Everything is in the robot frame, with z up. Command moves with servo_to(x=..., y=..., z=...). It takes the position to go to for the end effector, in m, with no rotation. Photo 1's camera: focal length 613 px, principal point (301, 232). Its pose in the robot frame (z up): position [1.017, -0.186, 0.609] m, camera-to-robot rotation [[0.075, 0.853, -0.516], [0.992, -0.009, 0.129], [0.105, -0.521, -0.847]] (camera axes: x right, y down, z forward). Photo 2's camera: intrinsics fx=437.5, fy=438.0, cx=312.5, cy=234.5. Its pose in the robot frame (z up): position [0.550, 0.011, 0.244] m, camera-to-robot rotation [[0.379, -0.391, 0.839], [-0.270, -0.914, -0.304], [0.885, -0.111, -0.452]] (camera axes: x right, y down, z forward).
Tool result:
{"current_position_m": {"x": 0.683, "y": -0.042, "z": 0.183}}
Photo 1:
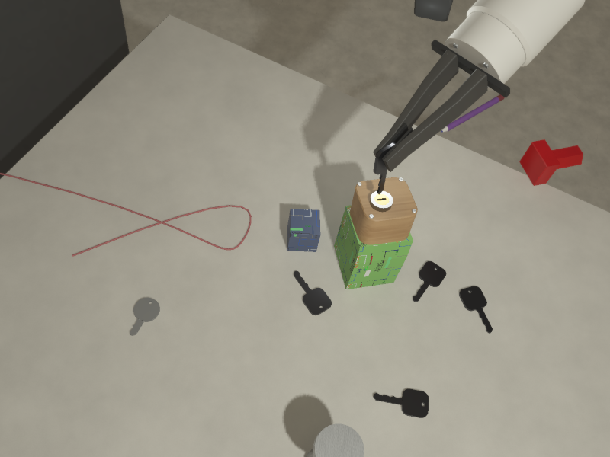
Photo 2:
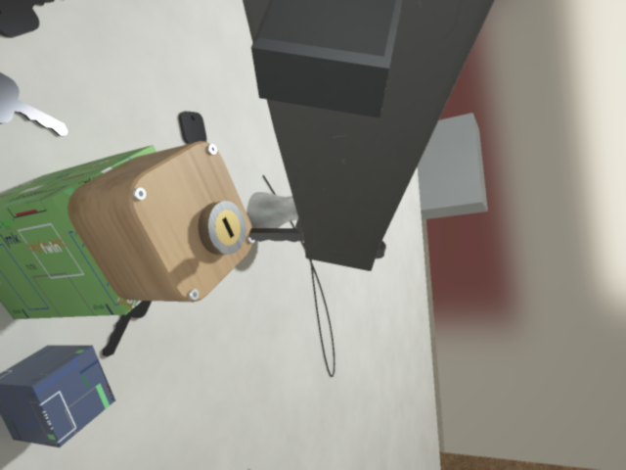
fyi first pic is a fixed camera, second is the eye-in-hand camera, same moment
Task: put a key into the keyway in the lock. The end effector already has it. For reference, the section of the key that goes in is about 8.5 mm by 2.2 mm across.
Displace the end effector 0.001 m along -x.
servo_to(x=0.682, y=-0.042, z=0.183)
